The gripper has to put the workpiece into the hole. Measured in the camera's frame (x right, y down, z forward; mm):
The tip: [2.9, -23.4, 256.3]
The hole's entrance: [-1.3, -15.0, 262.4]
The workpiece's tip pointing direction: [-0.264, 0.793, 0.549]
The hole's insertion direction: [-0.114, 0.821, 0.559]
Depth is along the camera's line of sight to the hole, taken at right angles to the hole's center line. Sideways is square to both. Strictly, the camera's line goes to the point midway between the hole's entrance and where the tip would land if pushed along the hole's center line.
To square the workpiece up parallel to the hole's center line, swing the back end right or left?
Left
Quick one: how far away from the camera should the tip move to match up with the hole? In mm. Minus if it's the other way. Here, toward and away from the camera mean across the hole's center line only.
0
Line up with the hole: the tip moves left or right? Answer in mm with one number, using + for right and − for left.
-3
